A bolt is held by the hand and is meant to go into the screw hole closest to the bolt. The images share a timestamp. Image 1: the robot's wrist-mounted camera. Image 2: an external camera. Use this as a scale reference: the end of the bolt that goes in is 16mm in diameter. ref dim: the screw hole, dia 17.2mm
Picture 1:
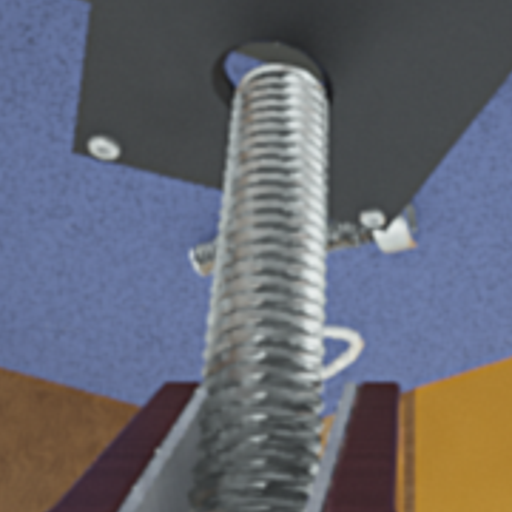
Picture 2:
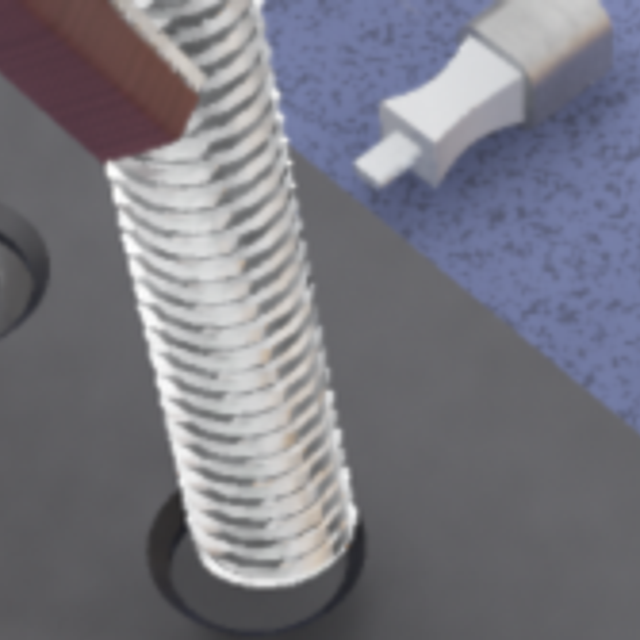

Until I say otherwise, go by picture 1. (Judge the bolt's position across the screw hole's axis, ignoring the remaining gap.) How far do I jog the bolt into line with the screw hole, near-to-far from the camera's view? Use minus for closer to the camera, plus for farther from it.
-1.0 mm

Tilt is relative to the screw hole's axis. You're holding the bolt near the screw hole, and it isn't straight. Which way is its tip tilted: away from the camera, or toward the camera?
away

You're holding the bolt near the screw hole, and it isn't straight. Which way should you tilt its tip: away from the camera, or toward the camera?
toward

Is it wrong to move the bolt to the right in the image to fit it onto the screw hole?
Yes

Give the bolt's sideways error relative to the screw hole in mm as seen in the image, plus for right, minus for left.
+1.7 mm

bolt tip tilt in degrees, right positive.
-2

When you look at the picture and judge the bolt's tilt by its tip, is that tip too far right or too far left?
The tip is too far left.
